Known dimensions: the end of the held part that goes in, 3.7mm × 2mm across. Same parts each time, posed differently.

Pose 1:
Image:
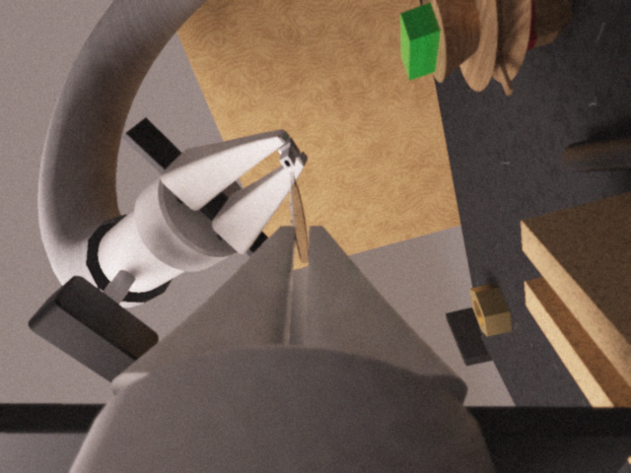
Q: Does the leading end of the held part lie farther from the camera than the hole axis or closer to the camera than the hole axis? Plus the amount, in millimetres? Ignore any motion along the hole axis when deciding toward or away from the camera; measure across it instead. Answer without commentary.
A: Farther, 0.6 mm
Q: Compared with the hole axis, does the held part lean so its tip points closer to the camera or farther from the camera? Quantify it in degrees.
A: Farther, 5°
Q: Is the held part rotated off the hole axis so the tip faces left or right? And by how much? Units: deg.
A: Left, 5°
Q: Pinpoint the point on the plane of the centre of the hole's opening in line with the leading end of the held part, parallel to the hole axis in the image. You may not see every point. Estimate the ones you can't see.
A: x=292, y=165

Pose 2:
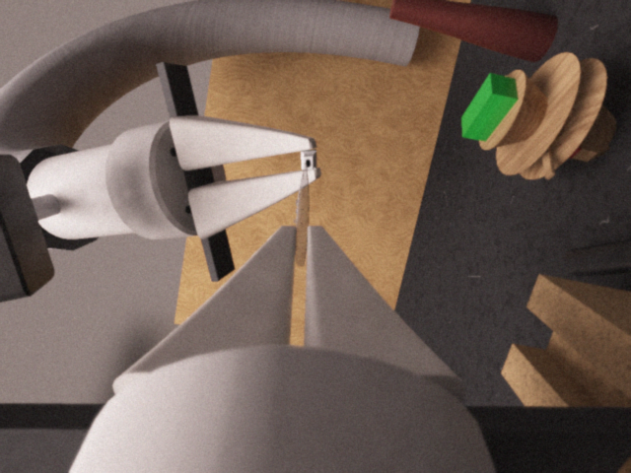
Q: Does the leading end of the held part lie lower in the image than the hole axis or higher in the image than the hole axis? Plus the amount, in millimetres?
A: Lower, 0.3 mm
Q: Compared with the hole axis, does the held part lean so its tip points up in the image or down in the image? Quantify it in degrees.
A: Up, 16°
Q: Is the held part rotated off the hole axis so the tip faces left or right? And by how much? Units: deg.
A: Left, 1°
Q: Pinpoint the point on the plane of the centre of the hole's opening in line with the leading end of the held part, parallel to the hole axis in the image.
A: x=306, y=163
